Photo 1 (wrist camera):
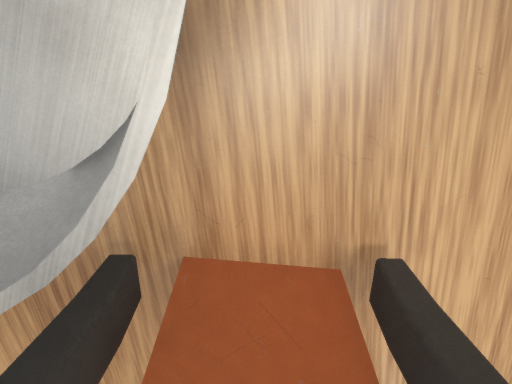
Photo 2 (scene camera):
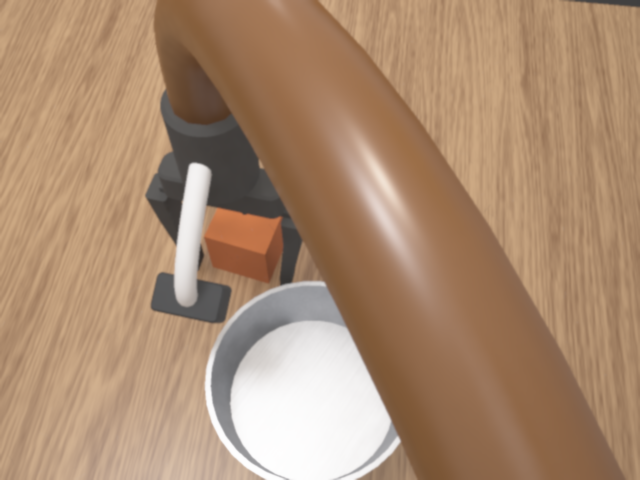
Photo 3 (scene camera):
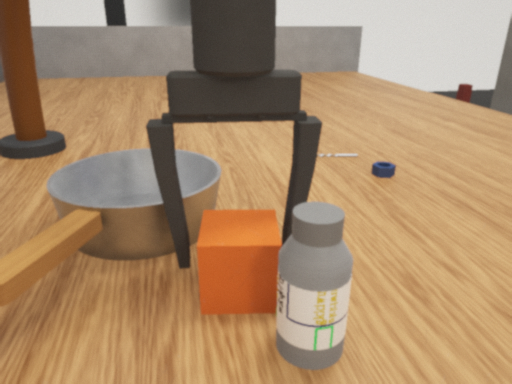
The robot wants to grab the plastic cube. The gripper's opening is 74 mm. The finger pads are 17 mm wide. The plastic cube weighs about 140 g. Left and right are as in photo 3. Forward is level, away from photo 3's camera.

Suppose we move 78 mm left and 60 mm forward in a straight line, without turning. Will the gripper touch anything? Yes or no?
Yes
